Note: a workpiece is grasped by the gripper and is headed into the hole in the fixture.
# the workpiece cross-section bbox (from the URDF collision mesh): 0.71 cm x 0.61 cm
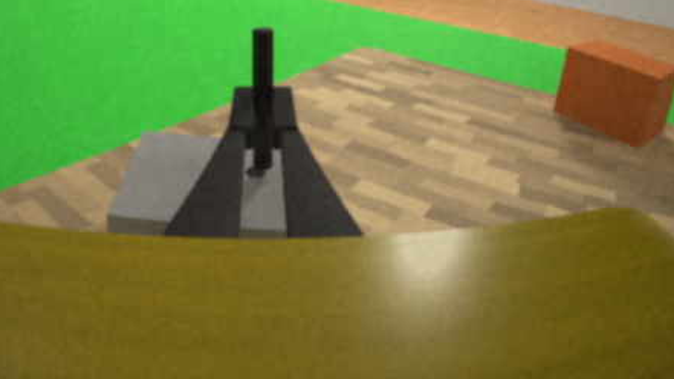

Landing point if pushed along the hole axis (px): [262, 173]
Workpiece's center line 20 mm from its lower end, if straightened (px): [266, 115]
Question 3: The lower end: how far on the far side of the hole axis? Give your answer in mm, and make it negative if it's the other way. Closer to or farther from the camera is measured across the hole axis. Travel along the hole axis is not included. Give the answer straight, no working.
0
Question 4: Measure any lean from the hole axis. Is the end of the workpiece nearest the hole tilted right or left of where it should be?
right
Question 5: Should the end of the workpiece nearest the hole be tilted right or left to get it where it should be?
left
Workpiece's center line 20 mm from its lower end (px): [262, 114]
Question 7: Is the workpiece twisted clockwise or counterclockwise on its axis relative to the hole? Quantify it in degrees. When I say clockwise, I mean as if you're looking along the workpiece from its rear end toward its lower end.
Hard to tell from this view: somewhere between 26 degrees clockwise and 10 degrees counterclockwise. I'd look again from closer, or from another side.
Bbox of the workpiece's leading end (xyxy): [253, 162, 272, 170]
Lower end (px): [262, 166]
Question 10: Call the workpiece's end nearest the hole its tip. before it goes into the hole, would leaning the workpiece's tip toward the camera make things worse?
yes
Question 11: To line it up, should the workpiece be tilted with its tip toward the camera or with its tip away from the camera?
Tilt it 3° with its tip away from the camera.
